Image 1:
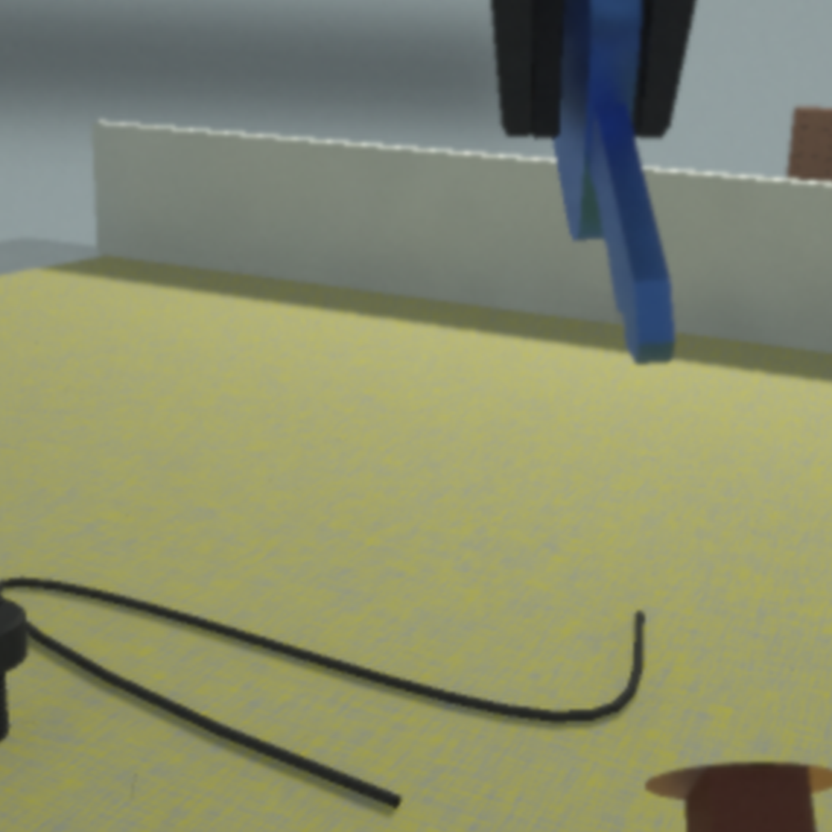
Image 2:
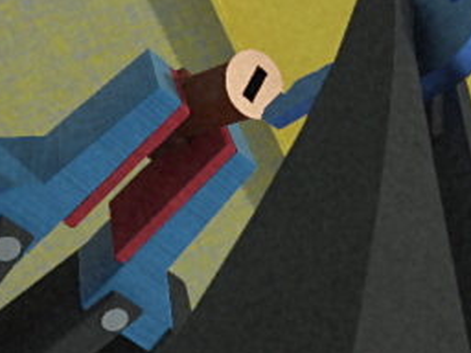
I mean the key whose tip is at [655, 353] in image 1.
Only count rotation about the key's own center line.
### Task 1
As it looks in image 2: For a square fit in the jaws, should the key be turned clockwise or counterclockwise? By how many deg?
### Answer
0 degrees
